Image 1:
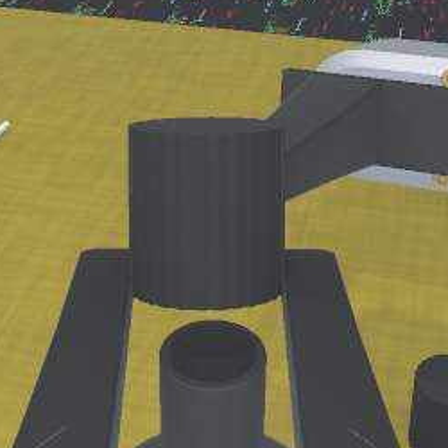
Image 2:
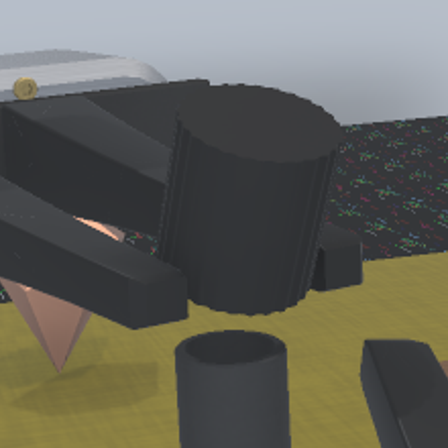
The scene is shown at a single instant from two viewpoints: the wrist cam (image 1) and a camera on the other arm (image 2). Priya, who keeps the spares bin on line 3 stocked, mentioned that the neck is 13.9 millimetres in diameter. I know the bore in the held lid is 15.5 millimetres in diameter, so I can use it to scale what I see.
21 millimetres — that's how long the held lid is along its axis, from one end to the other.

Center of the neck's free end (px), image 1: [212, 352]
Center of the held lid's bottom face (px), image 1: [206, 289]
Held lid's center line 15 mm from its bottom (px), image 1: [206, 170]
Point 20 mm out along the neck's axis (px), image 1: [214, 221]
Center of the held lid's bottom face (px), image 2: [232, 268]
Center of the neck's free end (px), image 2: [230, 346]
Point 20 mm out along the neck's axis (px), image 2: [221, 188]
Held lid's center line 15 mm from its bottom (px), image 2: [251, 163]
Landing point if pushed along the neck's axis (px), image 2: [236, 345]
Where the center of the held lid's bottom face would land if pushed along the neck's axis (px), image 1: [206, 351]
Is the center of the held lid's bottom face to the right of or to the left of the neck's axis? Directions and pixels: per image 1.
Left
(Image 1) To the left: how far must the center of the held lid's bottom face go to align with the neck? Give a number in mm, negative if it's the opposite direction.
-0.8
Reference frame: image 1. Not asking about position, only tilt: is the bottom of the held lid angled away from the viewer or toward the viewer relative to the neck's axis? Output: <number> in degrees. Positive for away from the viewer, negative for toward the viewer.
-22
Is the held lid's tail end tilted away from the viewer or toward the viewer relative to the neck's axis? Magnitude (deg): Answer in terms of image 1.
22 degrees away
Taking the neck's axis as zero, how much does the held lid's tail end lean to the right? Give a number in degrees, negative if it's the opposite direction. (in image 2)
11
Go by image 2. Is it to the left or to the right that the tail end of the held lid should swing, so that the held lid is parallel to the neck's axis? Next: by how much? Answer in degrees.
11 degrees left
